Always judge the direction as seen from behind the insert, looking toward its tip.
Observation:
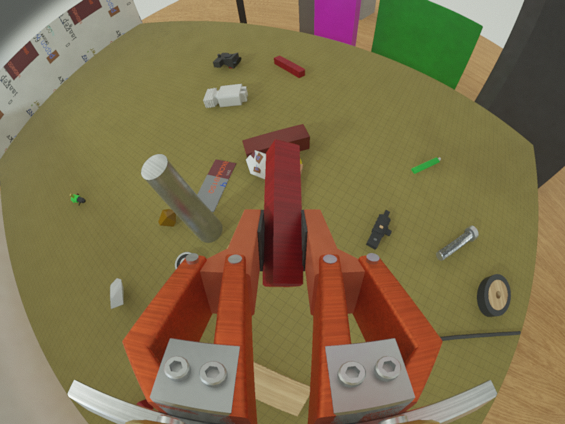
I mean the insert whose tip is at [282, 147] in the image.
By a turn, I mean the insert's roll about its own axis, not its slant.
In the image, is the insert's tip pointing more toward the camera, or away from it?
Away
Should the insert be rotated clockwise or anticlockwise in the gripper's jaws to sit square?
Anticlockwise
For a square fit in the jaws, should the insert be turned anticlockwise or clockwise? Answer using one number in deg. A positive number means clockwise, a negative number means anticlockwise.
-23
